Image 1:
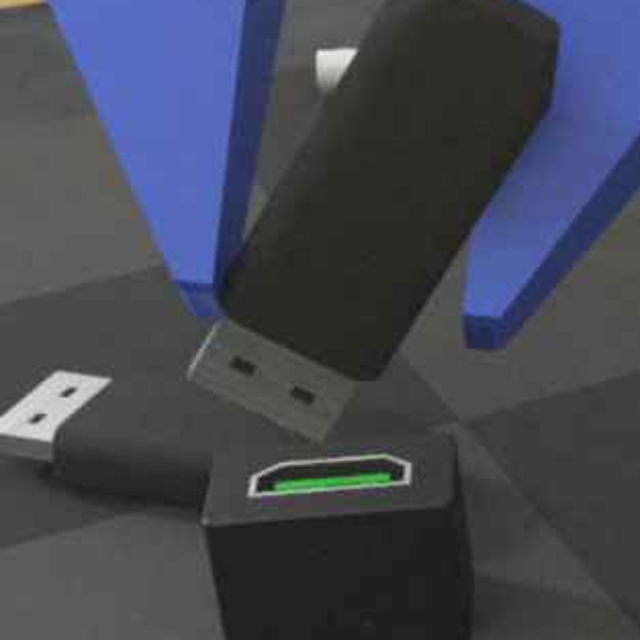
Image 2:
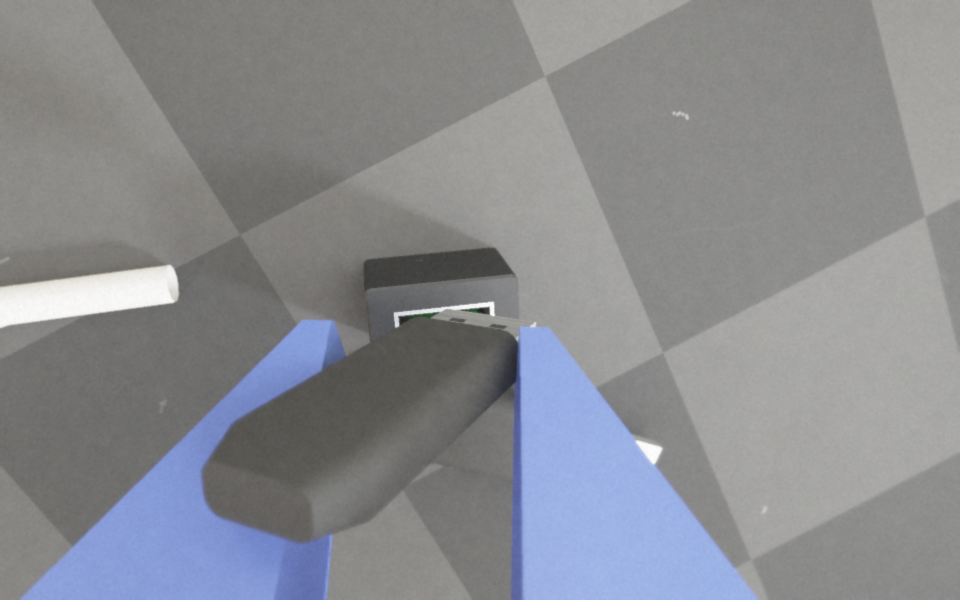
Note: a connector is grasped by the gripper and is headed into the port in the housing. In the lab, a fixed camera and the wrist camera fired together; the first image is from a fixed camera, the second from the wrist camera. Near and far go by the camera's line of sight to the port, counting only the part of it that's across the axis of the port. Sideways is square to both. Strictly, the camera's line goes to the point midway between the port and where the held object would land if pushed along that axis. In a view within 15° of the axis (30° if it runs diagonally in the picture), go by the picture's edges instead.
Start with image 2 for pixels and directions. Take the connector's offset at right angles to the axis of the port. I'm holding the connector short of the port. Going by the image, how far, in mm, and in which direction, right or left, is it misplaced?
6 mm, right
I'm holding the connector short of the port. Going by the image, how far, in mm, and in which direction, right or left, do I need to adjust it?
6 mm, left
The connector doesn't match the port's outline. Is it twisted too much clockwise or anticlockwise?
clockwise
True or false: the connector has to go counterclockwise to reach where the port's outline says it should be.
True.
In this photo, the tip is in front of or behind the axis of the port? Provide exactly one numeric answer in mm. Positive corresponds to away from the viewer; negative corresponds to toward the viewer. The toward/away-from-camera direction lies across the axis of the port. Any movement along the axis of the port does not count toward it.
-1
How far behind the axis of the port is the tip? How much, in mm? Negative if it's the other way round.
-1
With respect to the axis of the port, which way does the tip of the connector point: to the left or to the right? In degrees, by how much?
Right, 31 degrees
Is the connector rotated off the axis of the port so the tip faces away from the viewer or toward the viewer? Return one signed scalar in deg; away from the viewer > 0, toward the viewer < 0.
15
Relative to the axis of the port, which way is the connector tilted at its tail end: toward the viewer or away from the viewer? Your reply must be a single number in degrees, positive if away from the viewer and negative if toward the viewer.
-15
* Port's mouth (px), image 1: (331, 474)
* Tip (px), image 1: (256, 401)
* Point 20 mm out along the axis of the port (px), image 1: (302, 297)
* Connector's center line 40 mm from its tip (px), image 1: (452, 80)
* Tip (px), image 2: (490, 329)
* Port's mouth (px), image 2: (445, 325)
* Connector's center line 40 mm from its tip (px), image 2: (319, 454)
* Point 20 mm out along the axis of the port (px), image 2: (463, 378)
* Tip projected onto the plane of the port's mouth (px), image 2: (478, 305)
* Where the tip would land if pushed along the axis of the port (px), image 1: (273, 493)
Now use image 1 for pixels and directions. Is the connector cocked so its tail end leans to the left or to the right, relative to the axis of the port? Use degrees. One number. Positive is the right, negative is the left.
33
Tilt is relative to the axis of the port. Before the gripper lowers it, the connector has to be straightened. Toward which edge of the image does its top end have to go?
Left
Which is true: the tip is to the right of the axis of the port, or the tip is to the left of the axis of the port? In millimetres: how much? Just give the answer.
Left, 6 mm
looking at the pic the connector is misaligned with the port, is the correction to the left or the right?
to the right
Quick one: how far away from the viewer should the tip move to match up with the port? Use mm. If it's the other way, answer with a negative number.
2
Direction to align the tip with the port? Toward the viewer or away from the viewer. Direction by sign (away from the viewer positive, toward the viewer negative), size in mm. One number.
2
